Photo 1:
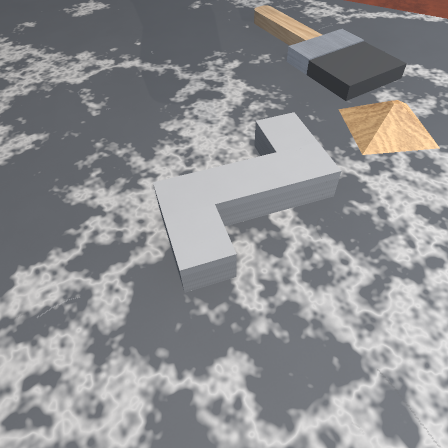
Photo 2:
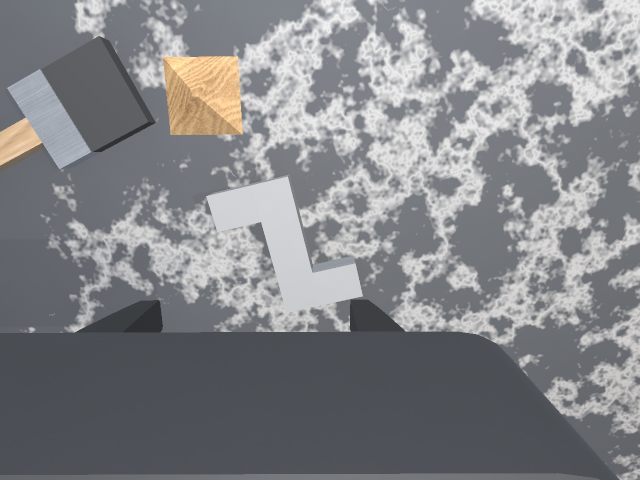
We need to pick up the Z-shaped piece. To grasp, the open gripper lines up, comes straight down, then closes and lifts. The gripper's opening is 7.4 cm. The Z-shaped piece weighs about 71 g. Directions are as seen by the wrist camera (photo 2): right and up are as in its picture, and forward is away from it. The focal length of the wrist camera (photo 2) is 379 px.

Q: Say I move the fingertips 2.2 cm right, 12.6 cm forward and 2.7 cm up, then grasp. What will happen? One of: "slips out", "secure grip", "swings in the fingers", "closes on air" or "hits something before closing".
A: secure grip
